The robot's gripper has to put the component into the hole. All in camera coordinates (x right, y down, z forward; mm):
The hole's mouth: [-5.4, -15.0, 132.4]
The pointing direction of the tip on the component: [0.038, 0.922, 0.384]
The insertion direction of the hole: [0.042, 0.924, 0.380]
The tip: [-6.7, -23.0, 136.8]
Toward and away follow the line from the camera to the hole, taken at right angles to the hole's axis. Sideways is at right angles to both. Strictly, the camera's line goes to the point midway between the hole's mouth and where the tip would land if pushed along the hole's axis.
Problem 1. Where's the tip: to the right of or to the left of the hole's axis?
left
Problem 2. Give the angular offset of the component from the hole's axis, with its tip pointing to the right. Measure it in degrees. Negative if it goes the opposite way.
0
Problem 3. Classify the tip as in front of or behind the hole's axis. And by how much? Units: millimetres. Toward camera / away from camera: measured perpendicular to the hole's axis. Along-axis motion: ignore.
7.2 mm behind
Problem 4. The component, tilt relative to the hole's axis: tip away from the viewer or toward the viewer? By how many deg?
0°
